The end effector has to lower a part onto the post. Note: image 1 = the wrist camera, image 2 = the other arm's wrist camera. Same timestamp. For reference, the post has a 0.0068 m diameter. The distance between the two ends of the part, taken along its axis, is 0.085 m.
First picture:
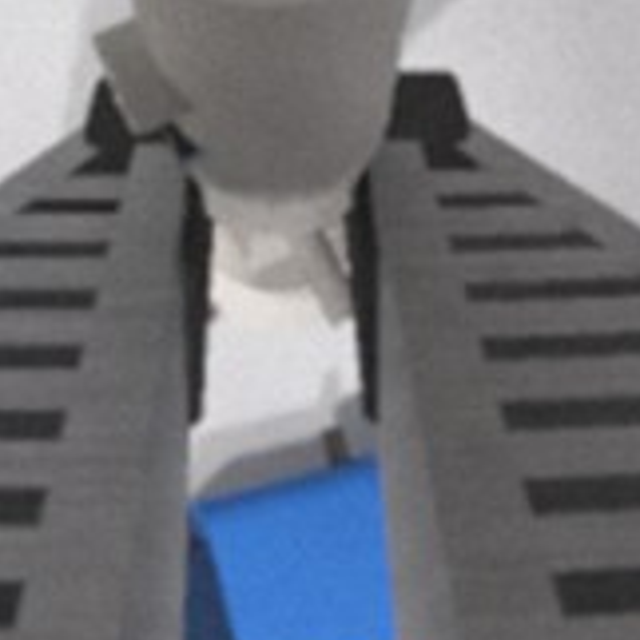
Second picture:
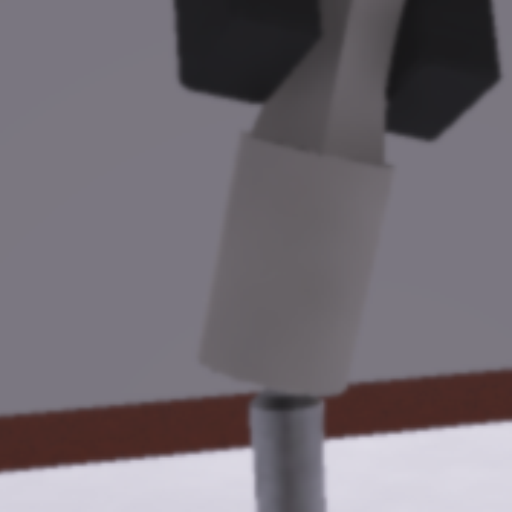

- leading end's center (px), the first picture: (277, 251)
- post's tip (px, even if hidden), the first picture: (256, 257)
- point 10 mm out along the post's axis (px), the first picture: (282, 248)
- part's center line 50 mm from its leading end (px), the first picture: (274, 92)
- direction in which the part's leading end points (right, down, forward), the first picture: [-0.05, 0.35, 0.93]
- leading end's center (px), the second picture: (271, 374)
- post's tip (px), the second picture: (285, 391)
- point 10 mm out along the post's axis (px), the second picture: (279, 284)
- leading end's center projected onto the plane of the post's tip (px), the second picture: (272, 394)
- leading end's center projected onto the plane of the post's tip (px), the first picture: (273, 252)
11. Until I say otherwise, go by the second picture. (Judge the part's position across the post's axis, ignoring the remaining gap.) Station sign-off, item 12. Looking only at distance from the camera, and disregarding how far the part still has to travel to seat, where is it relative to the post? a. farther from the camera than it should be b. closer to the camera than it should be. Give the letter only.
b
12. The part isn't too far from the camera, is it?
No, it isn't.
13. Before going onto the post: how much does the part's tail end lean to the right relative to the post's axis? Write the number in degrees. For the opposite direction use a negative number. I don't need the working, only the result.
15
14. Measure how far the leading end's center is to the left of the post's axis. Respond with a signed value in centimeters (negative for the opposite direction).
0.12
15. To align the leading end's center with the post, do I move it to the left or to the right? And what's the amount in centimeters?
right, 0.12 cm
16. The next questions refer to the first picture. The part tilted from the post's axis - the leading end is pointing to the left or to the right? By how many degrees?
right, 13°
